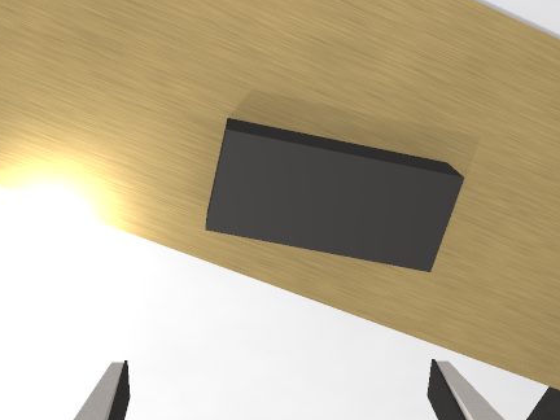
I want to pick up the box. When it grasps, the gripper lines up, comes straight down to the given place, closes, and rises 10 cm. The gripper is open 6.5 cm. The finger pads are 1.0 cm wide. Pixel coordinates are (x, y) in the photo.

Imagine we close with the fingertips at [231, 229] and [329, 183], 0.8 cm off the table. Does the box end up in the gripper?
No
